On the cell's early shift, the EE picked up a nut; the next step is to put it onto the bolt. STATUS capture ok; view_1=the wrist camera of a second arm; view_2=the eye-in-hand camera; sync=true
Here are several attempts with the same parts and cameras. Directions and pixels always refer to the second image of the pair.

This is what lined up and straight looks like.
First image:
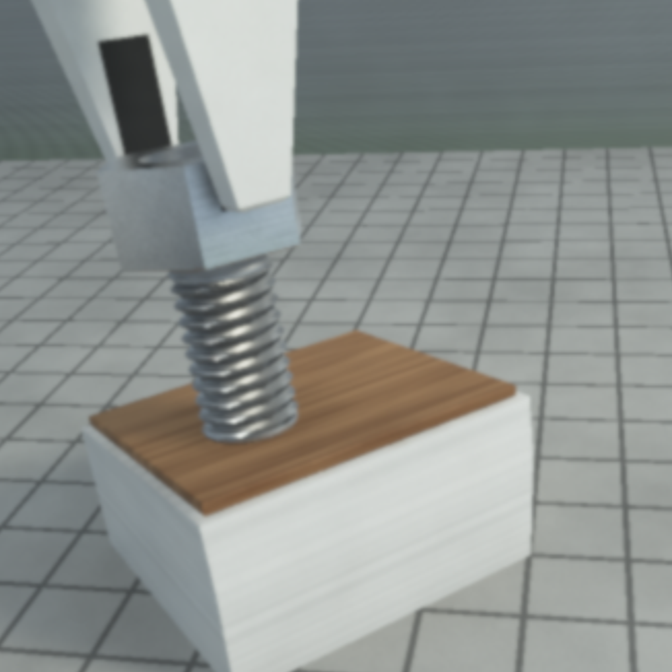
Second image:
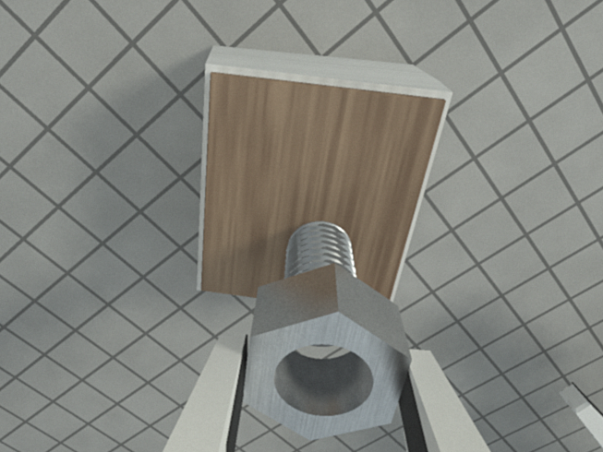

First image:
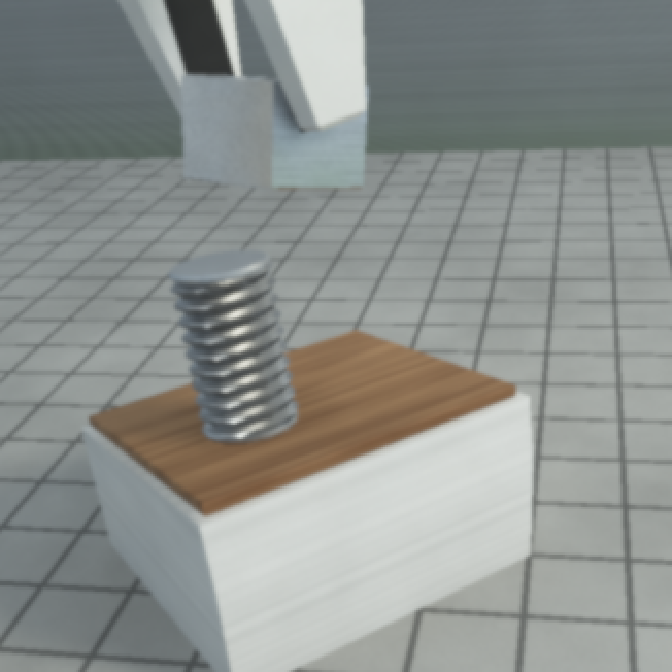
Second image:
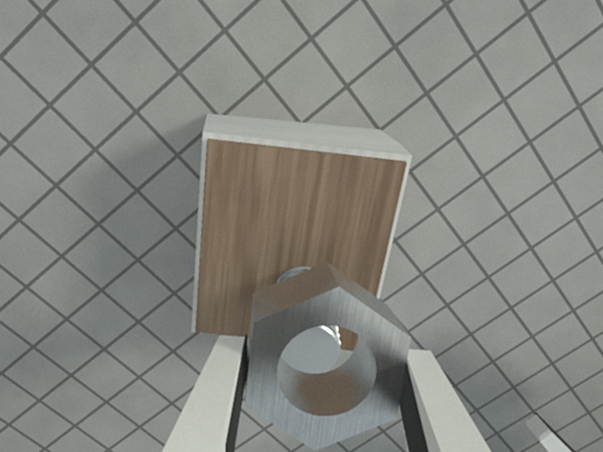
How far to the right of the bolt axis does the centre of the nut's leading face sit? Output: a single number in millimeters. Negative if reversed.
3.5
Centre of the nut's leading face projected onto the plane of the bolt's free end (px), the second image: (313, 306)
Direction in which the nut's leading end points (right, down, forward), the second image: [-0.01, -0.19, 0.98]
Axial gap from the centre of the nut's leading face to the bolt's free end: 14.8 mm

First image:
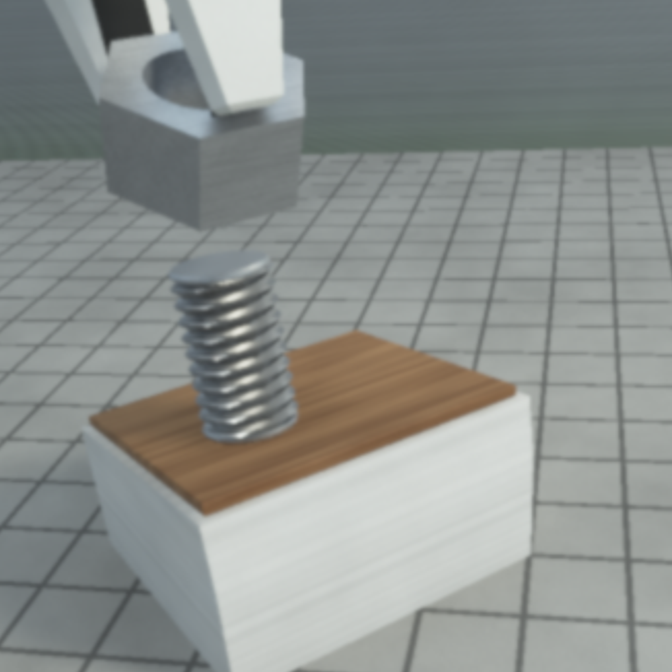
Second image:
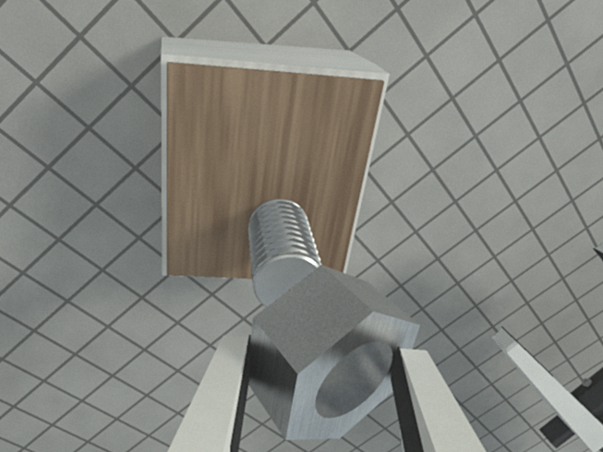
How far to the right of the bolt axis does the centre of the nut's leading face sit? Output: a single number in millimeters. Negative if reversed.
3.0
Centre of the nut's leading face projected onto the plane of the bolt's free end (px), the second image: (298, 285)
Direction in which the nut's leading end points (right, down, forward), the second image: [-0.50, -0.45, 0.74]
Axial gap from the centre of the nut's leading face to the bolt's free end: 20.0 mm

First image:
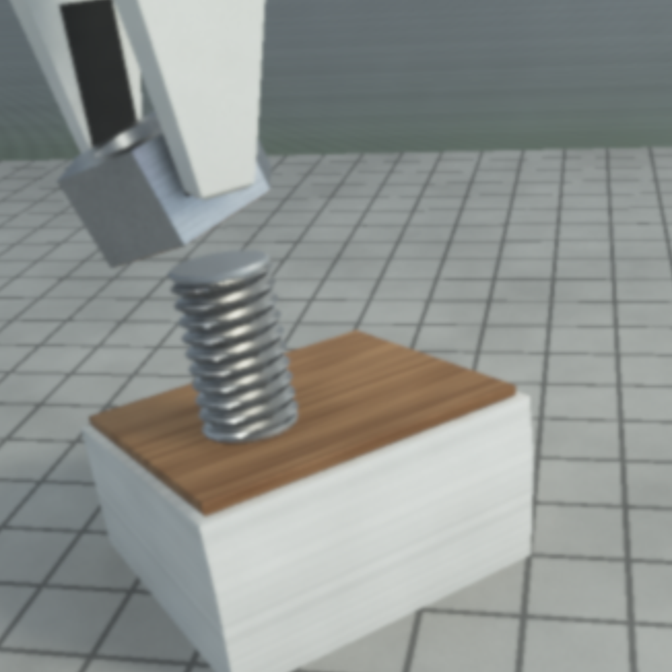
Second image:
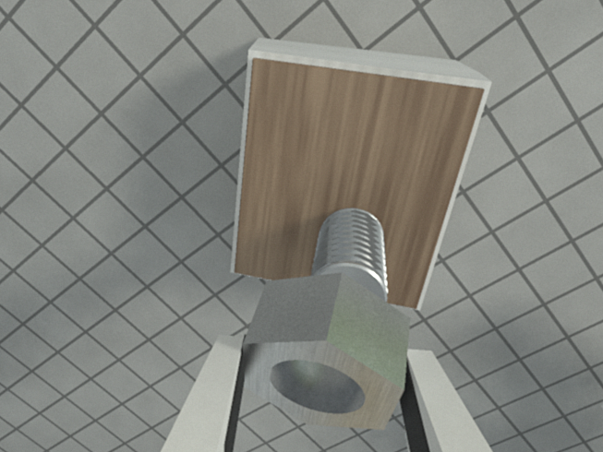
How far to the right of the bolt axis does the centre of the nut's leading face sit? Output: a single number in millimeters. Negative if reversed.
-3.9
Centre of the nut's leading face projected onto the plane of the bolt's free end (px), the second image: (333, 300)
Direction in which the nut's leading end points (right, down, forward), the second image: [0.29, -0.66, 0.70]
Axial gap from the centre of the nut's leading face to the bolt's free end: 10.3 mm

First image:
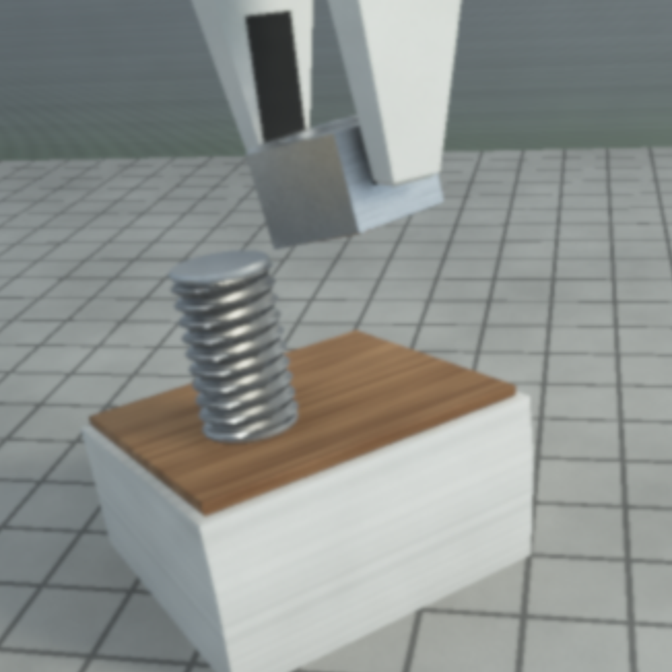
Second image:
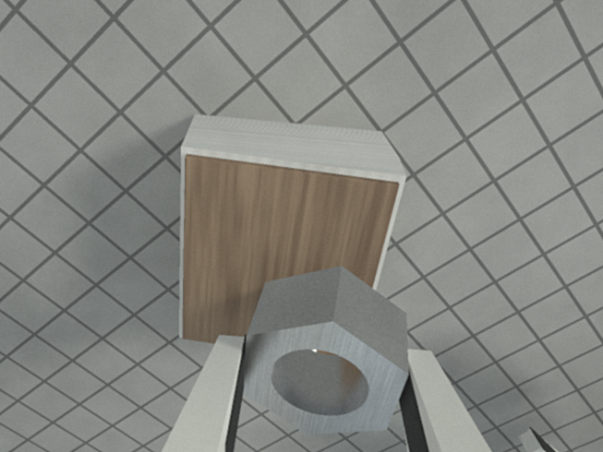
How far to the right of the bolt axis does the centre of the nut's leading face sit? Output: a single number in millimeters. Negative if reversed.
13.3
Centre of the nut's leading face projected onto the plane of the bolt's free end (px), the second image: (328, 316)
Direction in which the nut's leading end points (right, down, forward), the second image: [0.23, -0.53, 0.82]
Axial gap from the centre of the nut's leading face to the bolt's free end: 3.8 mm

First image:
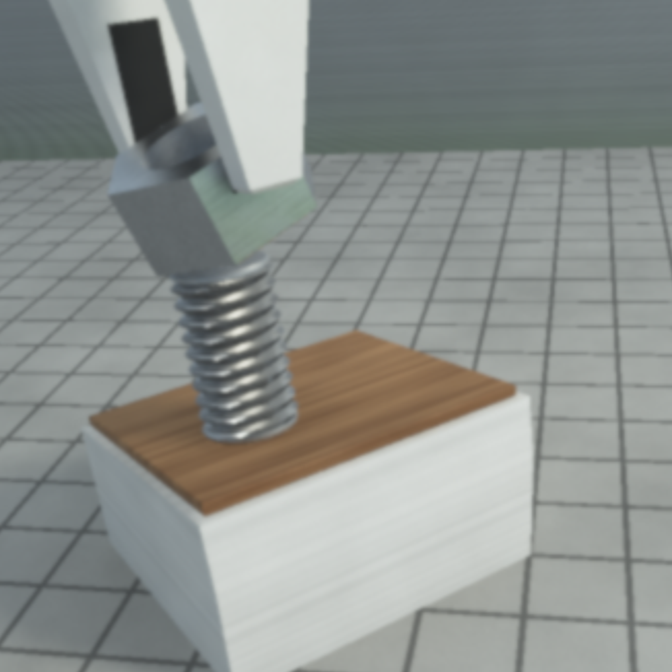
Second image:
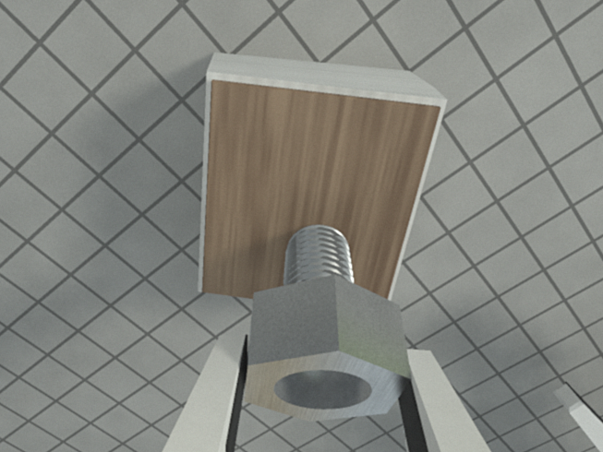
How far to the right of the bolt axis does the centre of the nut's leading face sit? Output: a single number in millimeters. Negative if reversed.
0.2
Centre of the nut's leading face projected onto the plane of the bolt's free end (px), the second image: (319, 302)
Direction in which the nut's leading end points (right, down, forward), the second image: [0.06, -0.74, 0.67]
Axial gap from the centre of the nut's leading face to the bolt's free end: 7.5 mm
